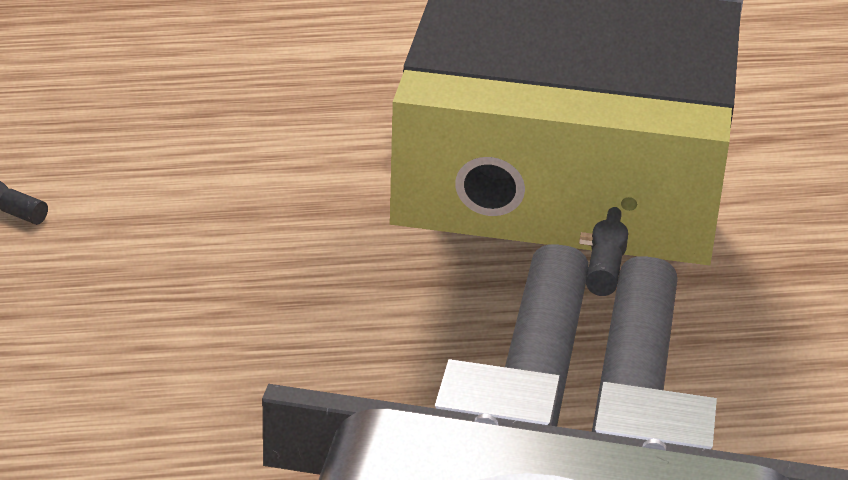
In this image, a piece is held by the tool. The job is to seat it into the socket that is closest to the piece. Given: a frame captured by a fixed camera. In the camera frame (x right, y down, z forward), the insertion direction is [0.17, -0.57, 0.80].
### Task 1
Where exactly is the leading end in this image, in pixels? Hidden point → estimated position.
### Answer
[614, 211]
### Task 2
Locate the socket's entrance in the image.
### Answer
[629, 204]
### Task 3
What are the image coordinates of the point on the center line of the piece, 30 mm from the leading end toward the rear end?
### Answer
[602, 277]
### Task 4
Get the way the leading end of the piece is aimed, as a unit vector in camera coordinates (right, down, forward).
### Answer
[0.19, -0.53, 0.82]
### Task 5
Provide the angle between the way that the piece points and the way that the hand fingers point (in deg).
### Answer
0 deg
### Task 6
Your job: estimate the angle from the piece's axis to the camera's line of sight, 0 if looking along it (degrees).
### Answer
32 deg
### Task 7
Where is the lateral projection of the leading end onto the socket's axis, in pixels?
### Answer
[629, 204]
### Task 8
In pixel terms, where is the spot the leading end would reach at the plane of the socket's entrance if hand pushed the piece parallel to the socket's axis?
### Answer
[615, 210]
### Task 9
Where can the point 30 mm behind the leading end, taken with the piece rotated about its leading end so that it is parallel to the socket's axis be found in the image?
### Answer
[603, 281]
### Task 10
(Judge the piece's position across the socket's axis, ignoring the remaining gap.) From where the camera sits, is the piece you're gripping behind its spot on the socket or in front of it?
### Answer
Behind
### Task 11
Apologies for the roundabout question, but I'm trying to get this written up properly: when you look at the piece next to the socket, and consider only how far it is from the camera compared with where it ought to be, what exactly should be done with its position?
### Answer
Move it closer to the camera
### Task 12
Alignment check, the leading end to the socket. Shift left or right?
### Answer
Right
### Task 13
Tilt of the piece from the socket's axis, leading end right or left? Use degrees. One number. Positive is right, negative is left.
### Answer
+1
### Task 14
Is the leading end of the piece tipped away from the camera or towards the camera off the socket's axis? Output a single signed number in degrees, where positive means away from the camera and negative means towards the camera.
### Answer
+2
